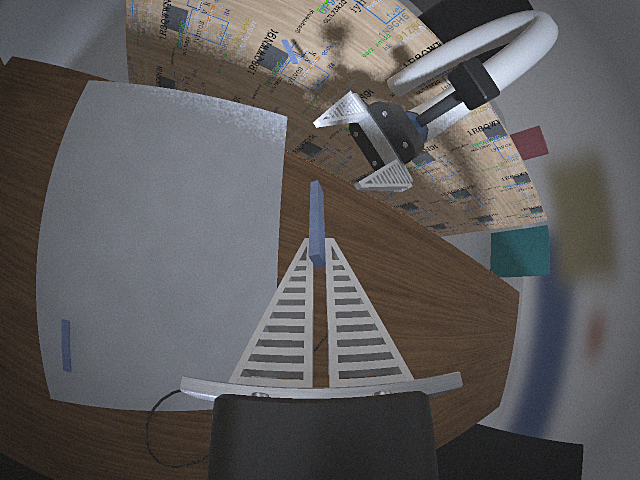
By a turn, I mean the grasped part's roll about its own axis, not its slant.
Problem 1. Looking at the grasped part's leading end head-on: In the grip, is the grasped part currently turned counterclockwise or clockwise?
Clockwise
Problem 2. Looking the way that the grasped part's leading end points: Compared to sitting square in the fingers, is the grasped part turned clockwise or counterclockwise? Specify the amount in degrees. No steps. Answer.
Counterclockwise, 19°
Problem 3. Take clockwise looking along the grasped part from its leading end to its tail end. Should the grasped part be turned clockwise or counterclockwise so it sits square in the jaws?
Counterclockwise
